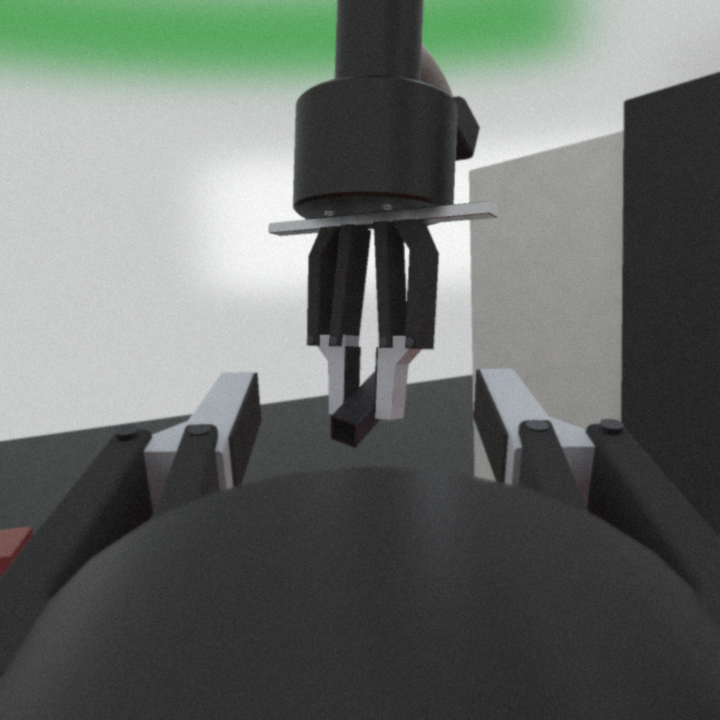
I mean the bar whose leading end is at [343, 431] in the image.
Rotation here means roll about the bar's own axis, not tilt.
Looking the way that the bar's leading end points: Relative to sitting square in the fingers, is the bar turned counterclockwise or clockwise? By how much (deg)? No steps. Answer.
Counterclockwise, 16°
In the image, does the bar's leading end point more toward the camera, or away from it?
Toward
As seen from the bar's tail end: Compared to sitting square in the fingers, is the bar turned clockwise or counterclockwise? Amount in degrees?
Counterclockwise, 16°
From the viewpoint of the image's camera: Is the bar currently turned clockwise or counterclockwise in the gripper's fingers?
Clockwise
